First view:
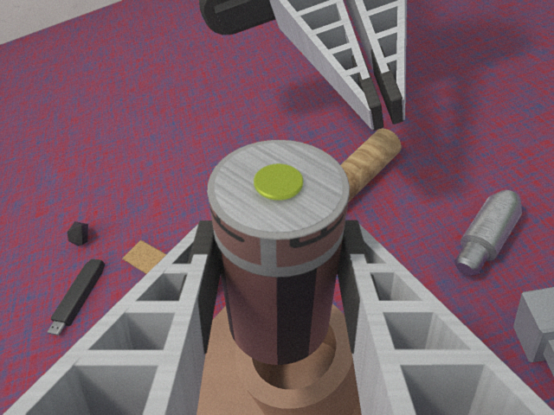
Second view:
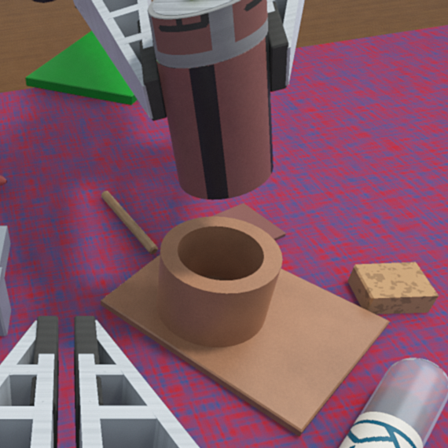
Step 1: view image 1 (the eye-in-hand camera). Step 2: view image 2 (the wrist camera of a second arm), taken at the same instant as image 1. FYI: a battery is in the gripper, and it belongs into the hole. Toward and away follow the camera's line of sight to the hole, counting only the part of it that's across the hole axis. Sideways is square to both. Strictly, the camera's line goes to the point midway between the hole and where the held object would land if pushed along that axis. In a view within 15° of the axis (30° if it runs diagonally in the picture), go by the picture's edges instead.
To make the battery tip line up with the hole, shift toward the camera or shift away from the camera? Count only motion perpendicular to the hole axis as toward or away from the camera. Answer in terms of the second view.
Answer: Toward
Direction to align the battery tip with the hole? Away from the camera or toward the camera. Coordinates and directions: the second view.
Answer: Toward
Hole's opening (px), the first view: [293, 346]
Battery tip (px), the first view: [278, 317]
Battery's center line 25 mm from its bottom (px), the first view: [278, 273]
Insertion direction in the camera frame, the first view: [0.24, 0.67, 0.71]
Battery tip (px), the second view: [224, 173]
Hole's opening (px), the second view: [220, 251]
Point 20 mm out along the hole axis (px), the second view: [227, 210]
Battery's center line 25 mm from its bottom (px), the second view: [217, 109]
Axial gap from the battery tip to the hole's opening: 33 mm
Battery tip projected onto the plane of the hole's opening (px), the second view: [212, 242]
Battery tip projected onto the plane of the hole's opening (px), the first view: [298, 360]
